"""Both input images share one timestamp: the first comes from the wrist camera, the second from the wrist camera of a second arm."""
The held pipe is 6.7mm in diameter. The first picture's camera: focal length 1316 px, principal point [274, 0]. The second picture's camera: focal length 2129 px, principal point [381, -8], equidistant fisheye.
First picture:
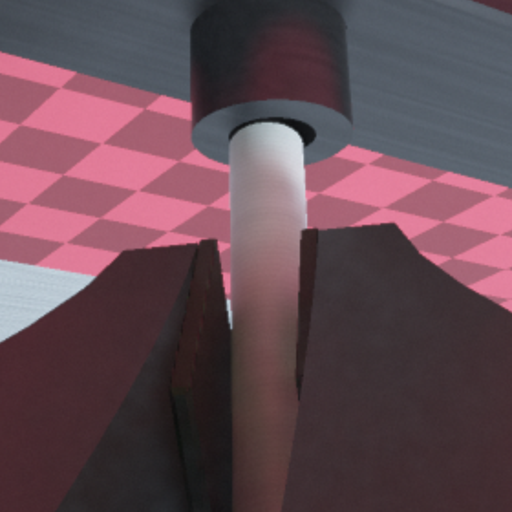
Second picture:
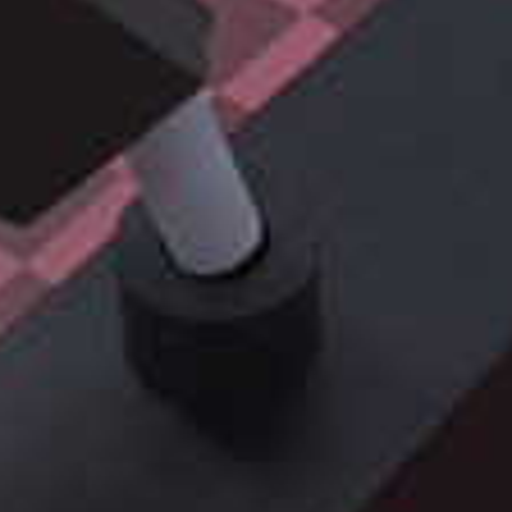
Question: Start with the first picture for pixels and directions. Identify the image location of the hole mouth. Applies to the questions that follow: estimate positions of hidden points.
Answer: [272, 136]
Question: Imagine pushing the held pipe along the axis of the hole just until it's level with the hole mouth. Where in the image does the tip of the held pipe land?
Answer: [265, 137]
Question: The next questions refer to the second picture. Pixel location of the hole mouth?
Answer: [216, 239]
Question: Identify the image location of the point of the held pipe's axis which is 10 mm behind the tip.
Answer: [170, 141]
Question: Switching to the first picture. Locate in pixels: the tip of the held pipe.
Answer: [265, 146]
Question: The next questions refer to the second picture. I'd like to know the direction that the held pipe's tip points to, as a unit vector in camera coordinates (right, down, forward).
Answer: [0.25, 0.72, 0.64]
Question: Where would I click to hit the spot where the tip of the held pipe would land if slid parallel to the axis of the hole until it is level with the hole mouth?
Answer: [215, 246]
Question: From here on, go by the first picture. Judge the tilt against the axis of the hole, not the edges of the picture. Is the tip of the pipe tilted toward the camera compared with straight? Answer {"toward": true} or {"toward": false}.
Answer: {"toward": false}
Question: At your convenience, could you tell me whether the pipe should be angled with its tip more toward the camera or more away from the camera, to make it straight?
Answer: Toward
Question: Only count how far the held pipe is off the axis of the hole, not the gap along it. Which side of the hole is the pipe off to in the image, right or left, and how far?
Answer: Left, 0.6 mm
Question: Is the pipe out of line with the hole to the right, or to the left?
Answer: left
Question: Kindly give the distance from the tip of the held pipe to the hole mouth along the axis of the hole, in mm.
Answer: 1.0 mm
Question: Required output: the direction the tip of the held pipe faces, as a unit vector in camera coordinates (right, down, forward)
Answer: [-0.03, -0.69, 0.73]
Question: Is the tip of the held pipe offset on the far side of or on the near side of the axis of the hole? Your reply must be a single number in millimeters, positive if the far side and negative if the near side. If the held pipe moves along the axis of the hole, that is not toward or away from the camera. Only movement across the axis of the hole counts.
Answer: 0.0
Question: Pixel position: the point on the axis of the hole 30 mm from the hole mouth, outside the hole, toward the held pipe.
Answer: [285, 479]
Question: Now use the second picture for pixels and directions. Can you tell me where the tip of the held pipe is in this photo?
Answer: [215, 237]
